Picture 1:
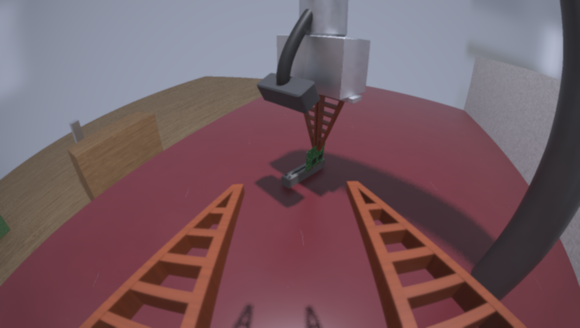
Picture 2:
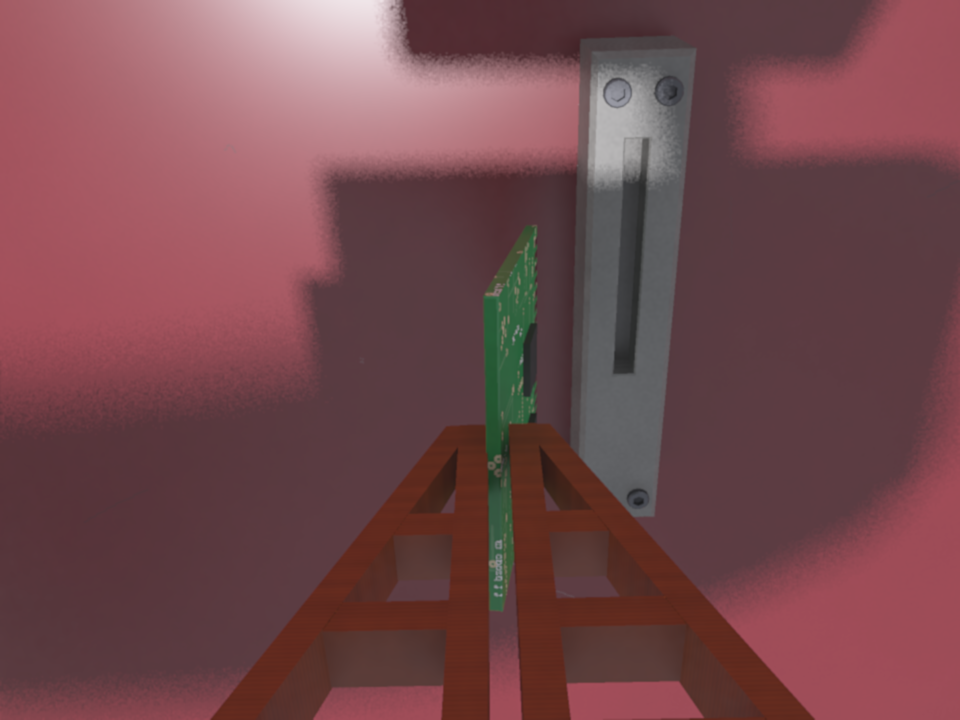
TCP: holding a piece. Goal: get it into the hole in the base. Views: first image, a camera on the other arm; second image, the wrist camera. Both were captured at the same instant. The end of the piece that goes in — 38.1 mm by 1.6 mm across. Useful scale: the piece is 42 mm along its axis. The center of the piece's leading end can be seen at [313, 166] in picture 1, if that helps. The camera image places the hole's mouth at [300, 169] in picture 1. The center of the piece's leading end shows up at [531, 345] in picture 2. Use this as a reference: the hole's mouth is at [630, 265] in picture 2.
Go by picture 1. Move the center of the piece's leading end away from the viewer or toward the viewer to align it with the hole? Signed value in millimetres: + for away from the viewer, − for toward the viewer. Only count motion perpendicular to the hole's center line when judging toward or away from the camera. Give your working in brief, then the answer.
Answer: Picture 1: leading end at [313, 166], hole at [300, 169]
Picture 2: leading end at [531, 345], hole at [630, 265]
Let g be the gap along the axis, d the offset away from picture 1's camera, and s the offset to the right in picture 1
s ≈ 18.9 mm
In picture 1 it looks 4.5 mm out along the axis: 0.83 g + 0.55 d - 0.02 s = 4.5
In picture 2 it looks 5.2 mm out along the axis: 0.41 g + 0.89 d + 0.22 s = 5.2
Solving: g = 7.3 mm, d = -2.2 mm
Answer: +2.2

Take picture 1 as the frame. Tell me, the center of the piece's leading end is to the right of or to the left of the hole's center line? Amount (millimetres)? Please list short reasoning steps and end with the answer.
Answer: Leading end at [313, 166], hole at [300, 169]
Gap along the axis ≈ 7.2 mm
Pushed straight in, it lands at [313, 170]
Its miss has a component of 12.6 px to the right
Scale that way ≈ 0.66 px/mm
Offset = 12.6 / 0.66 = 19.1 mm
Answer: 19.1 mm right

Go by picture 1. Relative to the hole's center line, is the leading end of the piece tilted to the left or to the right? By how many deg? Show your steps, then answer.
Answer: Leading end at [313, 166]
30 mm back along its center line: [315, 151]
If it were straight, that would be at [315, 149]
The difference has a component of 0.4 px to the right
At about 0.71 px/mm, that's 0.4 / 0.71 = 0.6 mm
Its rear end leans asin(0.6 / 30) = 1° that way, so its leading end points to the left
Answer: 1° left

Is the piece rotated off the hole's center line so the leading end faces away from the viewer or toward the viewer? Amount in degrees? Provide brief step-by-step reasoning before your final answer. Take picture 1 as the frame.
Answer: If it were straight, the piece would be seen about 57° from end-on
It's seen about 45° from end-on
Its rear end leans 57 - 45 = 12° toward the viewer, so its leading end points away from the viewer
Answer: 12° away
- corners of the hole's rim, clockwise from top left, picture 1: [290, 173], [308, 163], [310, 164], [292, 174]
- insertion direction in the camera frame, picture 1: [-0.03, 0.84, 0.54]
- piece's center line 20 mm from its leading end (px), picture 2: [516, 392]
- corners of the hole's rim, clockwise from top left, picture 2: [625, 139], [649, 138], [634, 374], [613, 374]
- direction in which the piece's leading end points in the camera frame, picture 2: [0.16, -0.33, 0.93]
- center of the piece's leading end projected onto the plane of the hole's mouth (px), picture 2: [529, 325]

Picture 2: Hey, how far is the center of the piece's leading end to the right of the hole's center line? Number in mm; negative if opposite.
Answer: -18.2

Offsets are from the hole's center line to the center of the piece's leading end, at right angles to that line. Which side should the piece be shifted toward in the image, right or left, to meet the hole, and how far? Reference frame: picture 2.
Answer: Right, 18.2 mm
